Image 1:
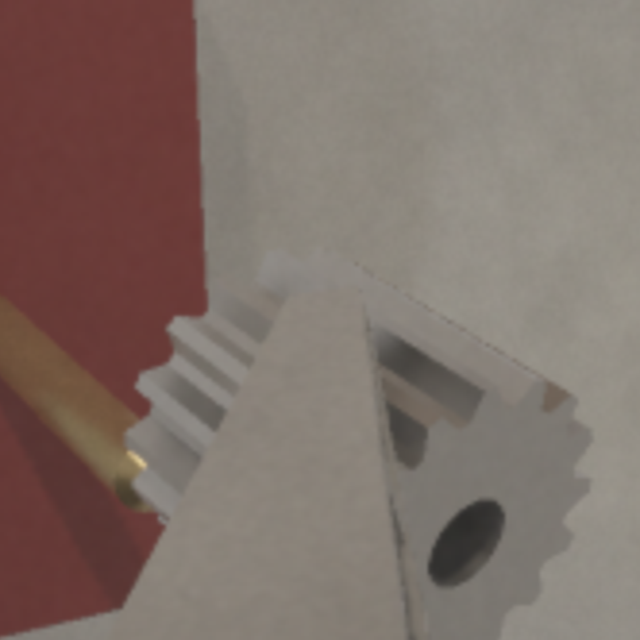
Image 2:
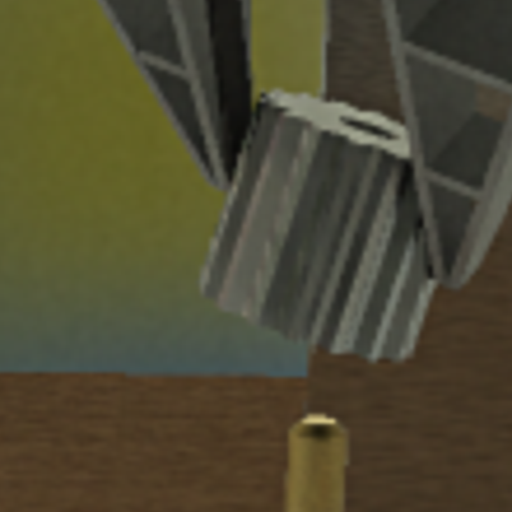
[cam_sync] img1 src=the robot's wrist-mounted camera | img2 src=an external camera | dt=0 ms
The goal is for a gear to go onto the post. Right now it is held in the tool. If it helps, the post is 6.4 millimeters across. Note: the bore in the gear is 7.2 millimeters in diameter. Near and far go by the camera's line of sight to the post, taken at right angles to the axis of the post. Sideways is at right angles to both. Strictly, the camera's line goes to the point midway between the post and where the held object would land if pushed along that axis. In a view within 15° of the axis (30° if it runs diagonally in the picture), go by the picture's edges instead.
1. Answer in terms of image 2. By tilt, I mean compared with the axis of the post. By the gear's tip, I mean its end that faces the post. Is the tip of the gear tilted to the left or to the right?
The tip is tilted to the left.
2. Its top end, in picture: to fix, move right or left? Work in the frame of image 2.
left
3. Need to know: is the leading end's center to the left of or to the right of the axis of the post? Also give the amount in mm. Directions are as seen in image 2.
Left, 2 mm
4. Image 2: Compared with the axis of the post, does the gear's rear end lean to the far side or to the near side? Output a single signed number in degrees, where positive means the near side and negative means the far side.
+1.9
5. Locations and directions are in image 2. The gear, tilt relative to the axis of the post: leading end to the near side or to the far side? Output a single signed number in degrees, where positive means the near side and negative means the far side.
-1.9
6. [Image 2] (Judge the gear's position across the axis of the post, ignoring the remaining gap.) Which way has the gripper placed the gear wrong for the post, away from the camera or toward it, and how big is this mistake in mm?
Away from the camera, 11 mm.
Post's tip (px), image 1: [156, 483]
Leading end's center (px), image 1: [262, 394]
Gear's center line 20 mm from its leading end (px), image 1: [435, 521]
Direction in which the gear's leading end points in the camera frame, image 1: [-0.65, -0.29, 0.70]
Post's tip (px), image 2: [318, 420]
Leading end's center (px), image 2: [304, 319]
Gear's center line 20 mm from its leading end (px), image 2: [359, 155]
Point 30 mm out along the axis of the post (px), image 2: [330, 153]
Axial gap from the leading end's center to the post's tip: 9 mm
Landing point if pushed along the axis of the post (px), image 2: [301, 398]
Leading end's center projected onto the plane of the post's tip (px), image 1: [212, 359]
